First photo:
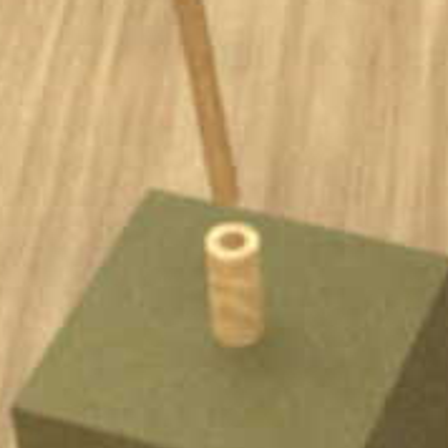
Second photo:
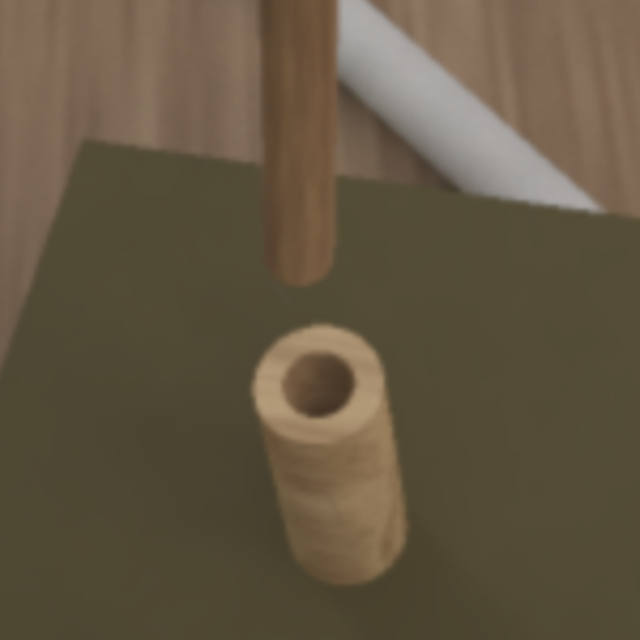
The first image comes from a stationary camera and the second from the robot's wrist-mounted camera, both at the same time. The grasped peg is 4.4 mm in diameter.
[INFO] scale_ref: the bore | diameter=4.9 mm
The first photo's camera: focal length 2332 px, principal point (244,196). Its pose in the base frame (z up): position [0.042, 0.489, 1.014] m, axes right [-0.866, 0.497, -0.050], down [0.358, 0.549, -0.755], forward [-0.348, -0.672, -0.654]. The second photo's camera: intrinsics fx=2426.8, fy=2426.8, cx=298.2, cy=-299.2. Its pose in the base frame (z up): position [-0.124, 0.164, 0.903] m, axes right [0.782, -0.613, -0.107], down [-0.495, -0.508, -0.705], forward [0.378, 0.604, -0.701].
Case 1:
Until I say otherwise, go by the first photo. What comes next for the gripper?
Tilt the grasped peg's back end 6 deg right and 4 deg toward the camera, pivoting on its lower end. Move the grasped peg 2.6 mm away from the camera. Then push it straight in.
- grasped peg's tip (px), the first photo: (226,198)
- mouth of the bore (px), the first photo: (232,240)
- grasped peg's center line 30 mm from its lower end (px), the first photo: (196,42)
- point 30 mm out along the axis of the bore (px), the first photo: (222,96)
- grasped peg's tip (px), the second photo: (298,254)
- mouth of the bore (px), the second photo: (318,384)
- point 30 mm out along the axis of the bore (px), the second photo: (265,116)
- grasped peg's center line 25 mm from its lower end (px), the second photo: (298,24)
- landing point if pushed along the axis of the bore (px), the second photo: (317,349)
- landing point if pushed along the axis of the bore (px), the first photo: (230,251)
